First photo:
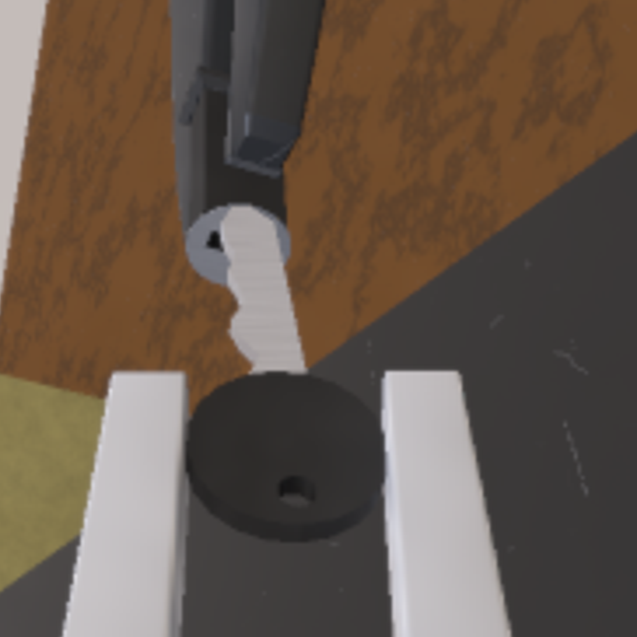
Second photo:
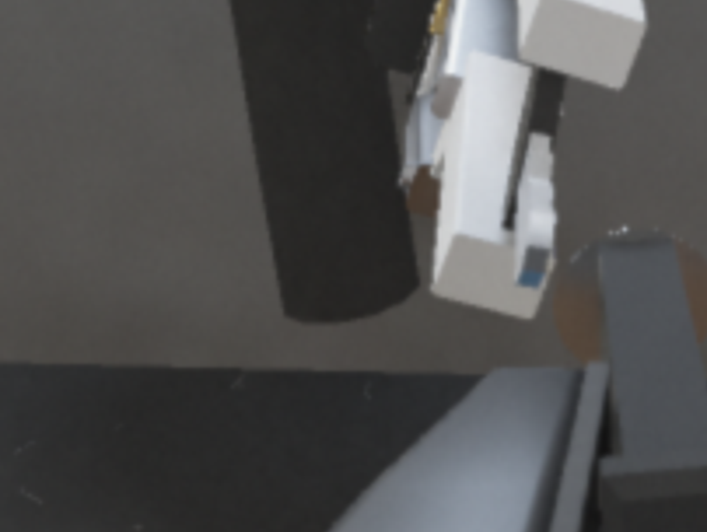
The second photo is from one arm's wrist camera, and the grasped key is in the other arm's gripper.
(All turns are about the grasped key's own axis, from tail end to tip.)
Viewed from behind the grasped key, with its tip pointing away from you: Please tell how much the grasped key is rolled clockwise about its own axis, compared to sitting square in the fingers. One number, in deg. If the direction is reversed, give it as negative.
7
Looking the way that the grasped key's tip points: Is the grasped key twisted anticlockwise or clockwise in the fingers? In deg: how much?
Clockwise, 7 degrees
